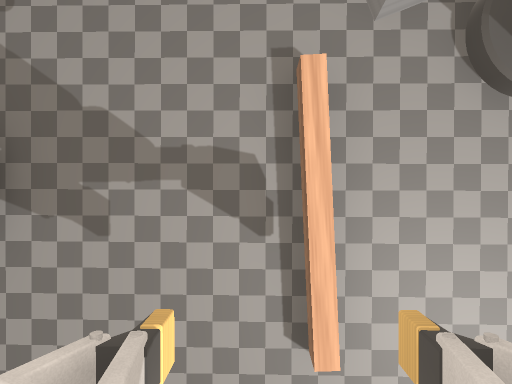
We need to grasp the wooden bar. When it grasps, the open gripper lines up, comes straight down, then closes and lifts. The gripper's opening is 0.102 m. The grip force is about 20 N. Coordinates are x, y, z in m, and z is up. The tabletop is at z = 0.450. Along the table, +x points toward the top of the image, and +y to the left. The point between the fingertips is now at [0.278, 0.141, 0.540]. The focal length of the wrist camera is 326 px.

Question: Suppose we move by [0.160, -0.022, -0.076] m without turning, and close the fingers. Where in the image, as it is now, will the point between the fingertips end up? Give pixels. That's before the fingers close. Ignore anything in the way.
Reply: [310, 54]

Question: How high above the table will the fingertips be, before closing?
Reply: 0.014 m

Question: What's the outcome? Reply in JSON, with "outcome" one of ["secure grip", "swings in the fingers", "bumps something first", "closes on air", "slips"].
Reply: {"outcome": "secure grip"}

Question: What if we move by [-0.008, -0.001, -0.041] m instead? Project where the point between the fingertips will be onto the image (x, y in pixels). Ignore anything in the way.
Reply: [282, 319]
